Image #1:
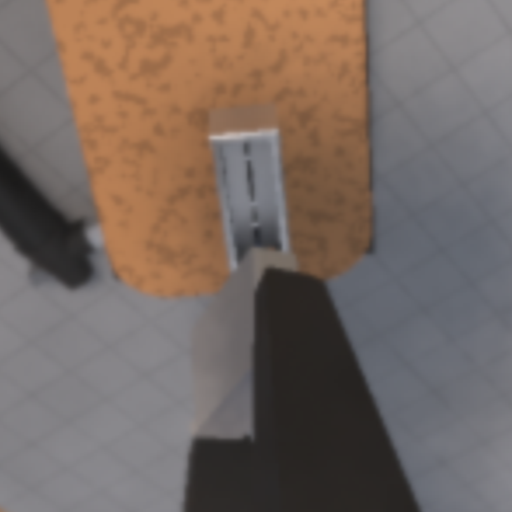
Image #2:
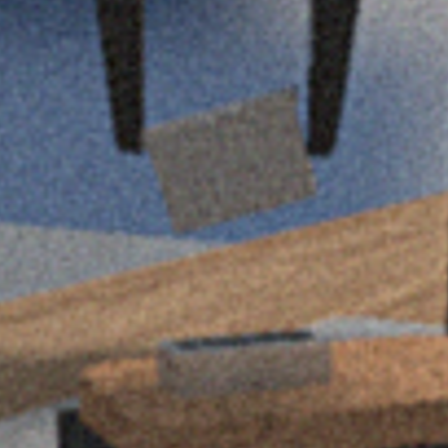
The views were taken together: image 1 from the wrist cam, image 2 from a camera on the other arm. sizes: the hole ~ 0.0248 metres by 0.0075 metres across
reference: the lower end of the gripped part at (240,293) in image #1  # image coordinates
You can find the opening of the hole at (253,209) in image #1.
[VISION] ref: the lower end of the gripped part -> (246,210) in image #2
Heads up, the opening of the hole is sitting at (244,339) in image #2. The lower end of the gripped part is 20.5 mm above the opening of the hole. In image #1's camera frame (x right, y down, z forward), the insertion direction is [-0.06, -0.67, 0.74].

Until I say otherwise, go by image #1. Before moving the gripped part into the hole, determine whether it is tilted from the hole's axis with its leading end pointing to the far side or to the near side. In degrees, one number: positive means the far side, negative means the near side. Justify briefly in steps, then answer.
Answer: If it were straight, the gripped part would be seen about 42° from end-on
It's seen about 60° from end-on
Its back end leans 60 - 42 = 18° to the far side, so its leading end points to the near side
Answer: -18
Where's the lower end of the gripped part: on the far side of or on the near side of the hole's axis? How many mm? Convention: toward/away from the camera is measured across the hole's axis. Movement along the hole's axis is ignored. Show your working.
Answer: Image #1: leading end at (240,293), hole at (253,209)
Image #2: leading end at (246,210), hole at (244,339)
Let g be the gap along the axis, d the offset away from image #1's camera, and s the offset to the right in image #1
s ≈ -2.8 mm
In image #1 it looks 11.5 mm out along the axis: 0.61 g + 0.8 d + 0.01 s = 11.5
In image #2 it looks 20.7 mm out along the axis: 0.98 g - 0.08 d - 0.19 s = 20.7
Solving: g = 20.5 mm, d = -1.2 mm
Answer: 1.2 mm to the near side
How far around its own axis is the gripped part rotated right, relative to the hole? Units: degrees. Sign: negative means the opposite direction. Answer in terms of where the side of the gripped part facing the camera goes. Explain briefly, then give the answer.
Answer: Across its leading end, its midline runs from (217,290) to (262,296)
Matched to the hole, that would run from (216,296) to (264,291)
So it's rolled about 27° right
Answer: 27
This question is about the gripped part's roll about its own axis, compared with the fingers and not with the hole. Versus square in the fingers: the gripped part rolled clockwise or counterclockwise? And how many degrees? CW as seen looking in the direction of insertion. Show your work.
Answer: Across its leading end, its midline runs from (217,290) to (262,296)
Square in the fingers, that would run from (217,291) to (262,296)
So it's rolled about 2° clockwise
Answer: 2° clockwise
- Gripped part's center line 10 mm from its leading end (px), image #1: (245,357)
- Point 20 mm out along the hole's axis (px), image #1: (260,296)
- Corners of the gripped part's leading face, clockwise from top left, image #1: (250,244), (297,252), (231,336), (188,331)
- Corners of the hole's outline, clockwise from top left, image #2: (166,341), (301,329), (322,338), (182,350)
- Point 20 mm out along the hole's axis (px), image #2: (245,216)
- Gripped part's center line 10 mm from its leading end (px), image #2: (228,151)
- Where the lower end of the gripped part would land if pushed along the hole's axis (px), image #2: (244,336)
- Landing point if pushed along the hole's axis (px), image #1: (235,204)
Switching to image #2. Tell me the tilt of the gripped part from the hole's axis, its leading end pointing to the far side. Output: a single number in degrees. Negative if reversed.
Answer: 8
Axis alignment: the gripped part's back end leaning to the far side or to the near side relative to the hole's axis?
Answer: Near side
